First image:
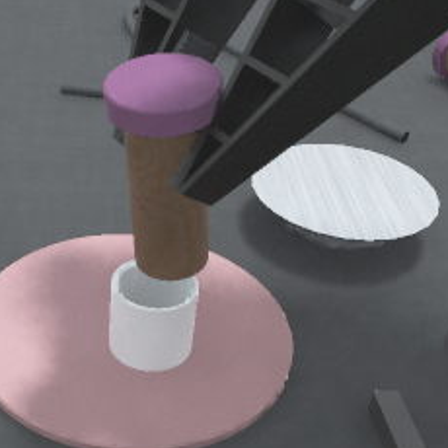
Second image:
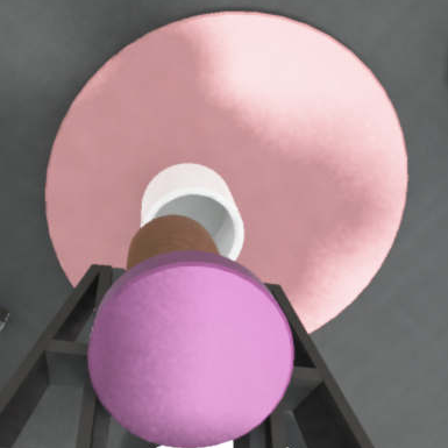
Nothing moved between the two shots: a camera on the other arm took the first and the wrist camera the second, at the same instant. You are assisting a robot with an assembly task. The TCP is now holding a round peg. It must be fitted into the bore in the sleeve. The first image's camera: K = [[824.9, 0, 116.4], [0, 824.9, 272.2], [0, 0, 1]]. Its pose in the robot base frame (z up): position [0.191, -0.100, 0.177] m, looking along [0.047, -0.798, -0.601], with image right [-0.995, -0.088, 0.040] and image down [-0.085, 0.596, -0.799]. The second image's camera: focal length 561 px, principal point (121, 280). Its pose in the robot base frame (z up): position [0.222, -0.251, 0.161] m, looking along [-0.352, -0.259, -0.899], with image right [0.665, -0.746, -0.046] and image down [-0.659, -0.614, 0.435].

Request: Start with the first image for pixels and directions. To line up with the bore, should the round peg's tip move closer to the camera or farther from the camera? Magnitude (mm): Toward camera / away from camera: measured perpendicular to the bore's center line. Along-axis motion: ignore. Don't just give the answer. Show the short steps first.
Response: The first image: tip at (171, 256), bore at (155, 283)
The second image: tip at (172, 258), bore at (191, 237)
Let g be the gap along the axis, d the offset away from the first image's camera, and s the offset to the right in the first image
s ≈ 4.0 mm
In the first image it looks 8.0 mm out along the axis: 0.79 g + 0.61 d - 0.01 s = 8.0
In the second image it looks -5.4 mm across the axis (right is positive): 0.57 d - 0.82 s = -5.4
Solving: g = 13.0 mm, d = -3.7 mm
Answer: Farther, 3.7 mm

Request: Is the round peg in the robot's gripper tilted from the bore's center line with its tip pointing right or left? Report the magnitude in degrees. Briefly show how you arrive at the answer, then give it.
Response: Tip at (171, 256)
50 mm back along its center line: (163, 101)
If it were straight, that would be at (187, 92)
The difference has a component of 23.0 px left
At about 4.08 px/mm, that's 23.0 / 4.08 = 5.6 mm
Its rear end leans asin(5.6 / 50) = 6° that way, so its tip points right
Answer: Right, 6°

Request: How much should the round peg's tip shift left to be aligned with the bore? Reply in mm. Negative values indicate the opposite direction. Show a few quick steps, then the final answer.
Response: Tip at (171, 256), bore at (155, 283)
Gap along the axis ≈ 13.1 mm
Pushed straight in, it lands at (168, 292)
Its miss has a component of 13.6 px right
Scale that way ≈ 3.39 px/mm
Offset = 13.6 / 3.39 = 4.0 mm
Answer: 4.0

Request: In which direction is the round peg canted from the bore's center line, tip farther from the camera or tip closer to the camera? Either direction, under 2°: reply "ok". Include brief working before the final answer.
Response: Tip at (171, 256)
50 mm back along its center line: (163, 101)
If it were straight, that would be at (187, 92)
The difference has a component of 8.5 px closer to the camera
At about 1.74 px/mm, that's 8.5 / 1.74 = 4.9 mm
Its rear end leans asin(4.9 / 50) = 6° that way, so its tip points farther from the camera
Answer: Farther
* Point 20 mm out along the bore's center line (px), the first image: (160, 227)
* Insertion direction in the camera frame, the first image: [-0.04, 0.80, 0.60]
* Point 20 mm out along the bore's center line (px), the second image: (198, 270)
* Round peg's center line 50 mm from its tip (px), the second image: (187, 345)
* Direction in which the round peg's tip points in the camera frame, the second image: [0.04, -0.30, 0.95]
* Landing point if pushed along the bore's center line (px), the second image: (170, 238)

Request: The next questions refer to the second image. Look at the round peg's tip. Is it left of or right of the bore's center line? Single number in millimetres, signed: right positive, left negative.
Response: -5.5
